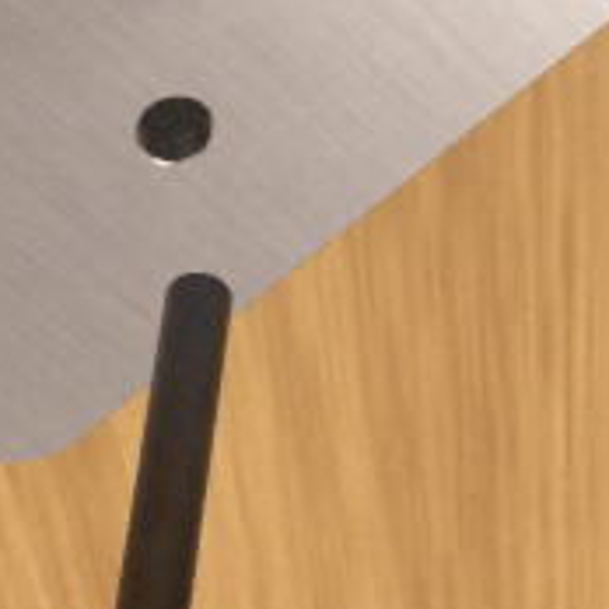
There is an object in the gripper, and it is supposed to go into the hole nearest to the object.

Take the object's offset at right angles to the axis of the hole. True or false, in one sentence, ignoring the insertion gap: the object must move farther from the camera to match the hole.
True, it must move farther from the camera.

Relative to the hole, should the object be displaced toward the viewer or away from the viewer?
Away from the viewer

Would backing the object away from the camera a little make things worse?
No

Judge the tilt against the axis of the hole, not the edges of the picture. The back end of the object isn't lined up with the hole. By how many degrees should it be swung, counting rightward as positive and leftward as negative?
+10.9°

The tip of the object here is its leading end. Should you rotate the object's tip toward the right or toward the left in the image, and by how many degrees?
Toward the left, 10.9°

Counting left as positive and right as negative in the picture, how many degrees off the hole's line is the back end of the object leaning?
10.9°
